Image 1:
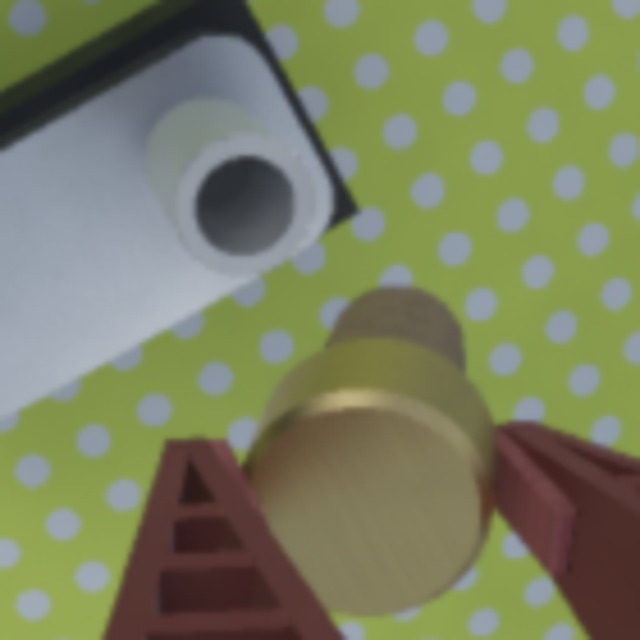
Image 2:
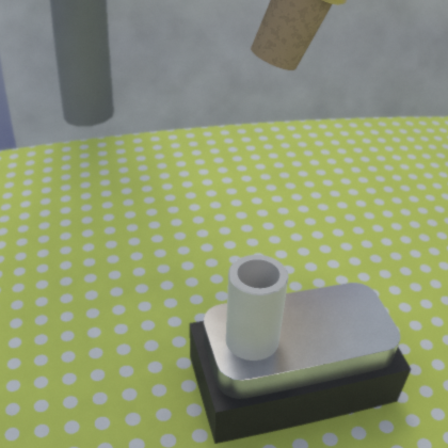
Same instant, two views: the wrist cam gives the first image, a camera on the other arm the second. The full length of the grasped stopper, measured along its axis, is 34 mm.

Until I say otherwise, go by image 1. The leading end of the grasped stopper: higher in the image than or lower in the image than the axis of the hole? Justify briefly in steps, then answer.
Leading end at (397,348), hole at (245,206)
Gap along the axis ≈ 81.6 mm
Pushed straight in, it lands at (246,182)
Its miss has a component of 24.0 px toward the top of the picture
Scale that way ≈ 6.65 px/mm
Offset = 24.0 / 6.65 = 3.6 mm
=> higher
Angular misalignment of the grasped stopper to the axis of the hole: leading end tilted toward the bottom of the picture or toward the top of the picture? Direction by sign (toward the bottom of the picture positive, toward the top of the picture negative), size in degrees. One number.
-5
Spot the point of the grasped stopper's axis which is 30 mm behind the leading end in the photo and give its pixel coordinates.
(367,488)
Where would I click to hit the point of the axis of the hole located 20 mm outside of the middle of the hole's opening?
(272,238)
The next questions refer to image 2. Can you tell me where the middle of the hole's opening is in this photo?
(258,273)
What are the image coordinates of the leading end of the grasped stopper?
(273,57)
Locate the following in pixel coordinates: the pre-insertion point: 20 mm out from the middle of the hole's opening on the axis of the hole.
(262,229)
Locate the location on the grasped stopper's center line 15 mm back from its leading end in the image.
(296,10)
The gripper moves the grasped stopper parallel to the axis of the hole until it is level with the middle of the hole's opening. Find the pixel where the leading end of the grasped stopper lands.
(256,280)
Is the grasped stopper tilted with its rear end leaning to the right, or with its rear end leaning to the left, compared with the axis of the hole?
right
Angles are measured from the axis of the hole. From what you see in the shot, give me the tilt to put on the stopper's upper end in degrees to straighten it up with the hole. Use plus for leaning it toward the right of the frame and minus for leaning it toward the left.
-20°
